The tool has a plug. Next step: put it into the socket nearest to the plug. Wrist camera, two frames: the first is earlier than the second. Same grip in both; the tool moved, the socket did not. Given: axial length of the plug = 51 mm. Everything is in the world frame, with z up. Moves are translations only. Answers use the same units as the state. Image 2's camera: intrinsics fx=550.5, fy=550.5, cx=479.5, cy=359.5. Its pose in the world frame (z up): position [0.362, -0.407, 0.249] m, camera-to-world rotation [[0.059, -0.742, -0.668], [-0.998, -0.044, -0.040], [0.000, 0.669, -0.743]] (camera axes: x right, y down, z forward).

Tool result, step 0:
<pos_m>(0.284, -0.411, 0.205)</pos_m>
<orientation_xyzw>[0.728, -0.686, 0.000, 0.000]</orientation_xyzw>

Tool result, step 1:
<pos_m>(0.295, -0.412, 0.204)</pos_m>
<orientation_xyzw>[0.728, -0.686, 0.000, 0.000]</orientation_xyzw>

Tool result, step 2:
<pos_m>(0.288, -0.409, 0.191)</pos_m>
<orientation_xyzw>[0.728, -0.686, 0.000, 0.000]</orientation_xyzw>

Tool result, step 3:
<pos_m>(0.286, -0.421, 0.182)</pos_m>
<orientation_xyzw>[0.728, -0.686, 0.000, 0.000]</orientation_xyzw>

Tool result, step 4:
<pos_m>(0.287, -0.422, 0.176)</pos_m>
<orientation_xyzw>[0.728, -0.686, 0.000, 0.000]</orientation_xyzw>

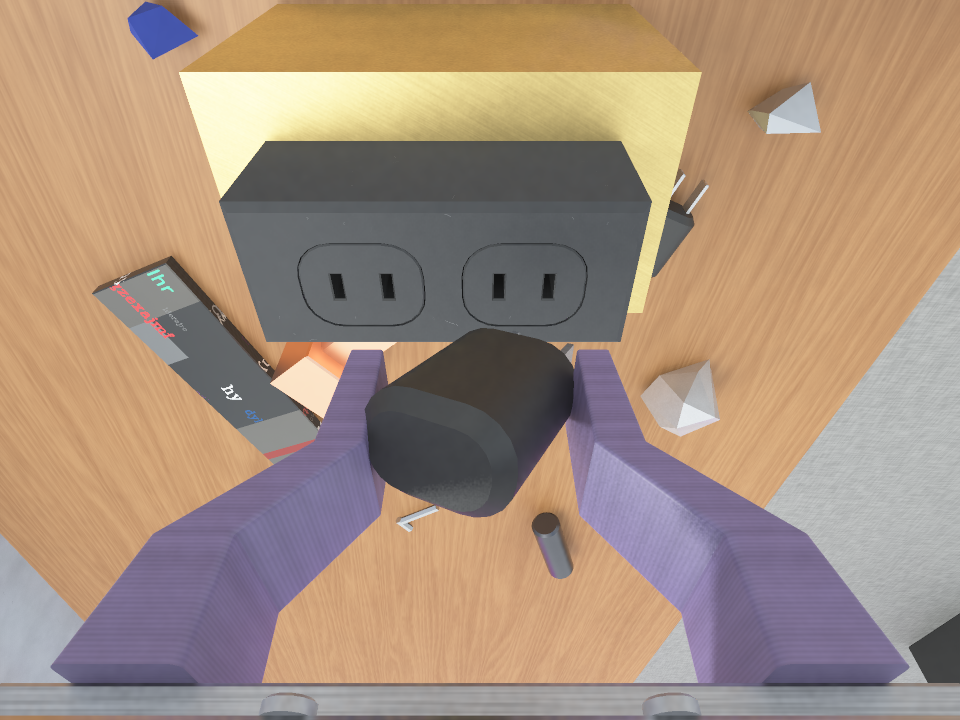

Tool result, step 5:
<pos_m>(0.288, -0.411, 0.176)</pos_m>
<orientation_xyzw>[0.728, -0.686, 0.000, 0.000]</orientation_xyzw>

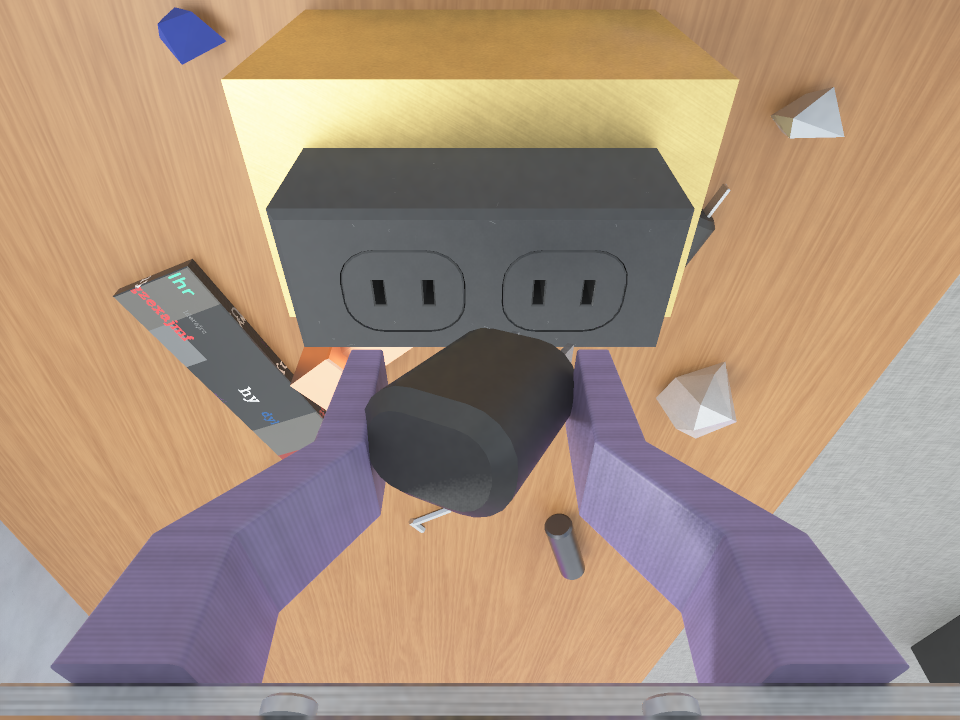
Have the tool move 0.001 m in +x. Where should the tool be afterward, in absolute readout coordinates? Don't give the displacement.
(0.289, -0.411, 0.176)
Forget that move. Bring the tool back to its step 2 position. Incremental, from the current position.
(0.000, 0.002, 0.015)
